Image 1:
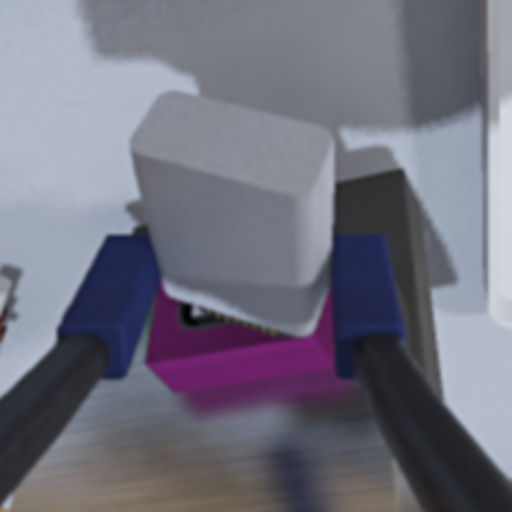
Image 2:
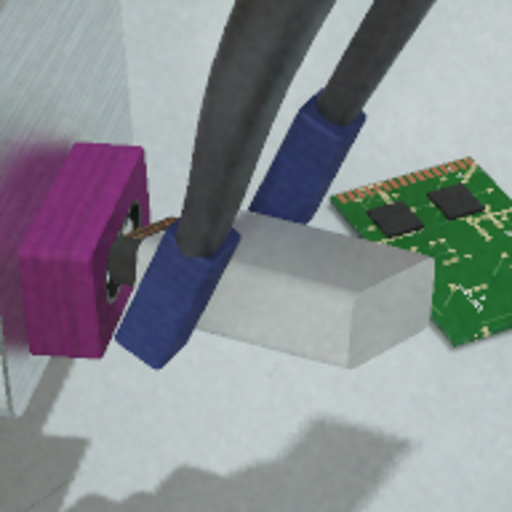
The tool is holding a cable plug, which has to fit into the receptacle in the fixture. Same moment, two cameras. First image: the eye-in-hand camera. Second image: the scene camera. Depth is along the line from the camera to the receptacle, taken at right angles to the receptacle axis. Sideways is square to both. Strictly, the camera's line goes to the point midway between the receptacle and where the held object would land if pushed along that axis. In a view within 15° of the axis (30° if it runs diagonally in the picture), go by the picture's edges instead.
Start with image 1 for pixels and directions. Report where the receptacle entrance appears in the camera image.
[229, 301]
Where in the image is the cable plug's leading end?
[249, 306]
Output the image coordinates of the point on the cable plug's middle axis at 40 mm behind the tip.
[234, 166]
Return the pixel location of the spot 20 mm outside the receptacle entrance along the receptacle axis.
[184, 241]
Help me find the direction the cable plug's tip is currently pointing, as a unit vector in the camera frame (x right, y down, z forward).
[0.00, 0.70, 0.72]
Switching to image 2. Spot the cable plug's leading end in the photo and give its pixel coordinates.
[143, 248]
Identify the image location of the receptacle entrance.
[123, 250]
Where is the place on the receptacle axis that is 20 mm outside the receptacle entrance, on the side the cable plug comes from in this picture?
[243, 259]
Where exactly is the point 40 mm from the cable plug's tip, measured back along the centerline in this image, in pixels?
[360, 303]
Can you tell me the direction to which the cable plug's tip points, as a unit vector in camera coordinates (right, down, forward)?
[-0.92, -0.20, 0.33]
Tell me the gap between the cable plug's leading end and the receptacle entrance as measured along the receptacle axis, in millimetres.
5.4 mm
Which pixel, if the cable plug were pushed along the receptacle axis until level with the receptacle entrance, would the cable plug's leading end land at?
[109, 245]
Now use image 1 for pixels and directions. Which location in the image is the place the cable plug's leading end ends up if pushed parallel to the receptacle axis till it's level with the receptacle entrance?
[260, 321]
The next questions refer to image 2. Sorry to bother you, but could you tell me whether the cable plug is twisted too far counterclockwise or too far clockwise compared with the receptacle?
Clockwise
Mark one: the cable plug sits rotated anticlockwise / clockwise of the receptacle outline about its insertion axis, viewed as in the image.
clockwise
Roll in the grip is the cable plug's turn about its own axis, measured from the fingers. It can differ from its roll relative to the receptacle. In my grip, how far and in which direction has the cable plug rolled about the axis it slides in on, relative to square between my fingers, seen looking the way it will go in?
18° clockwise
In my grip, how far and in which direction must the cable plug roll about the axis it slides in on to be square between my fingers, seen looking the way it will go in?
18° counterclockwise
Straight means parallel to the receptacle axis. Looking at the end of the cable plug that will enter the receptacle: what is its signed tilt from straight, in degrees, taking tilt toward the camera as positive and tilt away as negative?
-17°
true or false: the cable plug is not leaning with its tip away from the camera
false
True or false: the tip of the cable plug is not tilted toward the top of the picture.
False
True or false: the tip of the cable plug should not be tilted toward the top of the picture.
True
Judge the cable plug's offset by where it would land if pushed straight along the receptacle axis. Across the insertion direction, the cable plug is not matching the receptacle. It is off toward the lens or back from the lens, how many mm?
Toward the lens, 8.8 mm.
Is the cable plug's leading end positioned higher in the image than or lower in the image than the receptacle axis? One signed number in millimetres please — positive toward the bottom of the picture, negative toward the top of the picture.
-0.6
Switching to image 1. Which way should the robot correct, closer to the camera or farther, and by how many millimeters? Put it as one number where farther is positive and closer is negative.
+8.5 mm
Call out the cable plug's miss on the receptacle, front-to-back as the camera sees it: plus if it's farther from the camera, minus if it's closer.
-8.5 mm
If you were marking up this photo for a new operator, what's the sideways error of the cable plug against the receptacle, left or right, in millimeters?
Right, 2.3 mm
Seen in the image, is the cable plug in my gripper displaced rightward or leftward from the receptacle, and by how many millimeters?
Rightward, 2.3 mm
